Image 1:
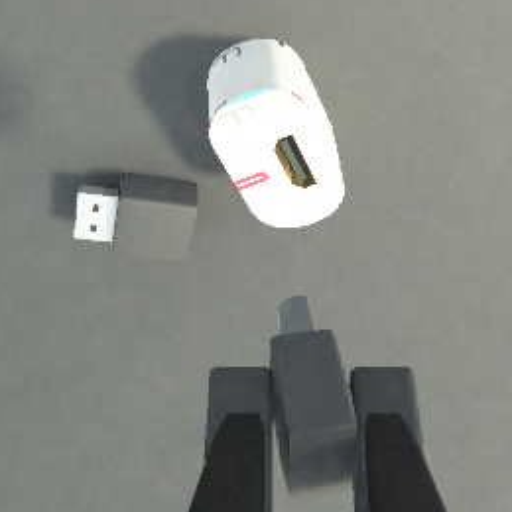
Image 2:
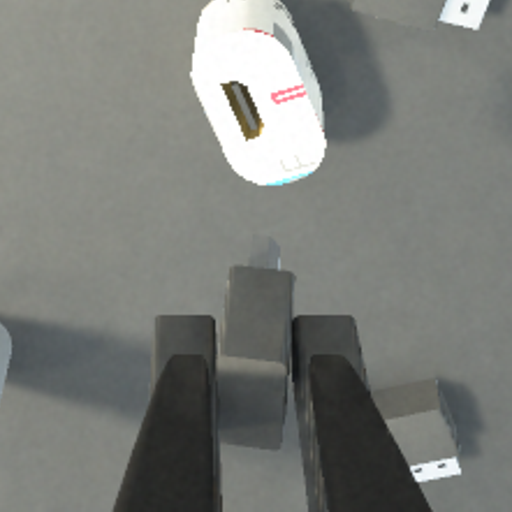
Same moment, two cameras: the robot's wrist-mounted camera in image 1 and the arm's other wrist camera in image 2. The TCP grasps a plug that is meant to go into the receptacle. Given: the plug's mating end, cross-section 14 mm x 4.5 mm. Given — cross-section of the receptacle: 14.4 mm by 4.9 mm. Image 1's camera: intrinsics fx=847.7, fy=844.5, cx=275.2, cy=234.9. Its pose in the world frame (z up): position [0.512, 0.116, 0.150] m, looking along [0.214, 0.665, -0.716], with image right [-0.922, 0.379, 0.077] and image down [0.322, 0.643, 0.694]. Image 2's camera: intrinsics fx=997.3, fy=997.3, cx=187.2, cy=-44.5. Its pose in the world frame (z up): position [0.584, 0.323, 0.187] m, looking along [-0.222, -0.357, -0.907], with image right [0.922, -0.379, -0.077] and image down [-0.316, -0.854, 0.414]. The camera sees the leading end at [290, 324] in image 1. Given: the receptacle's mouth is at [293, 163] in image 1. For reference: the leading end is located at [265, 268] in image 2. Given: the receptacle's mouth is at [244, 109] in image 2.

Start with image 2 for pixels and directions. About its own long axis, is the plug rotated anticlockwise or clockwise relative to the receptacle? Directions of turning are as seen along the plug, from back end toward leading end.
Clockwise
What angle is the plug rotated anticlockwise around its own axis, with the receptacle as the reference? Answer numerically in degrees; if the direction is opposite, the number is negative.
-22.3
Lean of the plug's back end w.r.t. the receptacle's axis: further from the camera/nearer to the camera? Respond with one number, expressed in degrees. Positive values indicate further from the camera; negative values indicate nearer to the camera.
1.6
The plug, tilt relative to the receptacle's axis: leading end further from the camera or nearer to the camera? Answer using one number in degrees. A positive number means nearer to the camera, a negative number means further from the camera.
1.6
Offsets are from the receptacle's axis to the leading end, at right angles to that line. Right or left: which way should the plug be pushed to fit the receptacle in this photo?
It should be pushed to the left.
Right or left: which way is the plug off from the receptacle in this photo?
It's off to the right.
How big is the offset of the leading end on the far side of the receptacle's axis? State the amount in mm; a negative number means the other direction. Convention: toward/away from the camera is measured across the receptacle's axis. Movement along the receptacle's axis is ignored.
1.7
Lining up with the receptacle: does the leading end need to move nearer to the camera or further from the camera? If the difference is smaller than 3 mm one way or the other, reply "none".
none
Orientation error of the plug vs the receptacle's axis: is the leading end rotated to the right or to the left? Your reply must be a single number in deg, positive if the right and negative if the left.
4.5
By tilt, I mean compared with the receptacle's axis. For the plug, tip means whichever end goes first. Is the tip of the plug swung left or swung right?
It's swung right.
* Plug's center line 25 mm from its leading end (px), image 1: [320, 455]
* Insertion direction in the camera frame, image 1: [-0.08, -0.69, 0.72]
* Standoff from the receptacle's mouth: 43.4 mm
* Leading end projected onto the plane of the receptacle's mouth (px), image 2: [267, 117]
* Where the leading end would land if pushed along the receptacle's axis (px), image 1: [271, 158]
